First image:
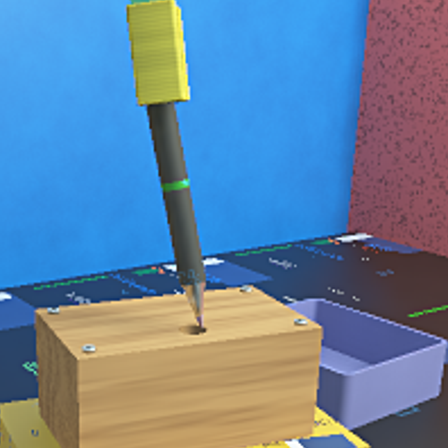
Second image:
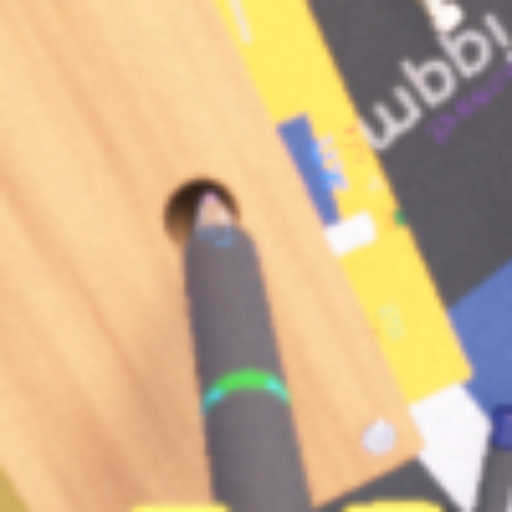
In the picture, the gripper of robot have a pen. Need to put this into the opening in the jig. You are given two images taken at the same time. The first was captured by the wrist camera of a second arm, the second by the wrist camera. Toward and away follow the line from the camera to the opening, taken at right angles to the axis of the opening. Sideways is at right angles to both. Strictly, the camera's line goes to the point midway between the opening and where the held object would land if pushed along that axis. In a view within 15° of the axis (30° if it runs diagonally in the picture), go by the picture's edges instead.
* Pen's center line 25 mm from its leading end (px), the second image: (227, 300)
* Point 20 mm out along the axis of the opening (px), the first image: (194, 271)
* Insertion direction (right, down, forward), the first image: [-0.01, 0.92, 0.38]
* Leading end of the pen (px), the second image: (209, 196)
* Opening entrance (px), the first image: (192, 329)
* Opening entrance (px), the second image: (201, 216)
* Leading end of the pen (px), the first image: (201, 326)

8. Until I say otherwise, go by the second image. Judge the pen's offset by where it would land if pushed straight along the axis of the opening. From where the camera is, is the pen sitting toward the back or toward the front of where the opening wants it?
front

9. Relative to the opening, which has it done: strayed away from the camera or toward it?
toward
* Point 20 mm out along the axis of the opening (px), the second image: (225, 263)
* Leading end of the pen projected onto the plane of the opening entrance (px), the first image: (201, 330)
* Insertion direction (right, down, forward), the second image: [-0.10, -0.46, 0.88]

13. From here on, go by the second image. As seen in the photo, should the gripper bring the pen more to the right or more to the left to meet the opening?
It should bring it more to the left.

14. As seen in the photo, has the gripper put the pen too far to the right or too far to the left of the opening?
It has put it too far to the right.
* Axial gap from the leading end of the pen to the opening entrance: 1.6 mm
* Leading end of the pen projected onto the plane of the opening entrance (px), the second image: (207, 193)
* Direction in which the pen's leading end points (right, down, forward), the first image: [0.19, 0.93, 0.30]

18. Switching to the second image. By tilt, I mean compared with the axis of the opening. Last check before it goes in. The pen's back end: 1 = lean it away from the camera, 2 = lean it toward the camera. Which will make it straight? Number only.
2

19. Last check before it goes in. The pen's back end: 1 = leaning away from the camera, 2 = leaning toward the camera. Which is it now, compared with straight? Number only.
1
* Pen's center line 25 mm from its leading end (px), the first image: (187, 253)

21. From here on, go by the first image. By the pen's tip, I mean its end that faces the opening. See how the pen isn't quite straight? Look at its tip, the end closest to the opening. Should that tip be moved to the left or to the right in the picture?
Left

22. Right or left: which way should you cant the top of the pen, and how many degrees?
Right, 12 degrees

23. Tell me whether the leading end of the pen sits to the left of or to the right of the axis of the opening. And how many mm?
Right, 2.8 mm
